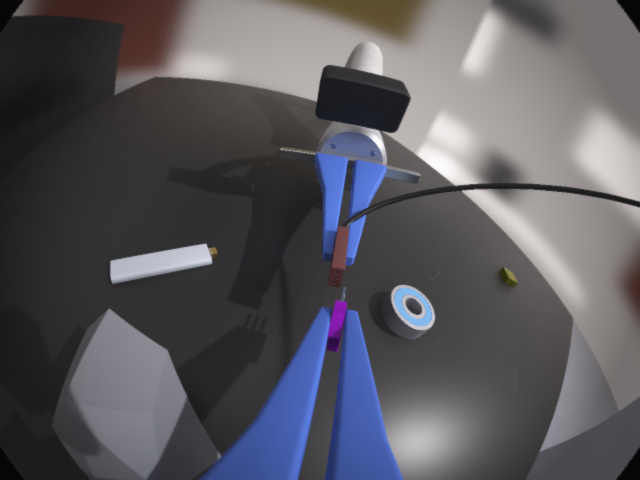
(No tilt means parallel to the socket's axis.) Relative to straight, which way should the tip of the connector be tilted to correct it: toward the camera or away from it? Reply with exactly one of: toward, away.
toward
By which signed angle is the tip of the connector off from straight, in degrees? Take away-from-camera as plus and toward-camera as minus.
+4°
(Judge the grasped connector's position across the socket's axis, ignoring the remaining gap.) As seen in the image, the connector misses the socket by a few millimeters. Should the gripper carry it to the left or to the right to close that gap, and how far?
To the left, 5 mm
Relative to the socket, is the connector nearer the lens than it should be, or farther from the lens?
Farther
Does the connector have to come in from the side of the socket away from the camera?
Yes
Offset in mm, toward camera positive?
-5 mm
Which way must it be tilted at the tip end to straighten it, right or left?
left
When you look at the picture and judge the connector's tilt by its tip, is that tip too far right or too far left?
The tip is too far right.
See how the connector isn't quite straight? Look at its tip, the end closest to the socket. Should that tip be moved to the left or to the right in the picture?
Left
